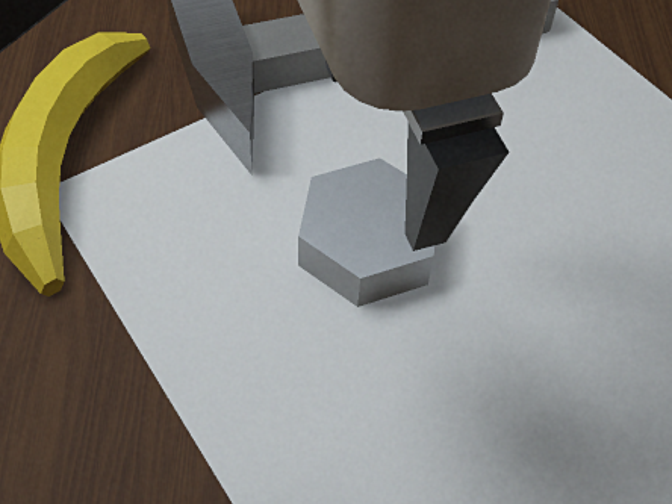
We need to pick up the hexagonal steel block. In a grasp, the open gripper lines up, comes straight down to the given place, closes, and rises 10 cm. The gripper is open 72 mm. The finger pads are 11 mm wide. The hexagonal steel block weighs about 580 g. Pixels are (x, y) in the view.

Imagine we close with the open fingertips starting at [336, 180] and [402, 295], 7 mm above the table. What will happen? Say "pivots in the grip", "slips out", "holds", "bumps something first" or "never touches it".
holds
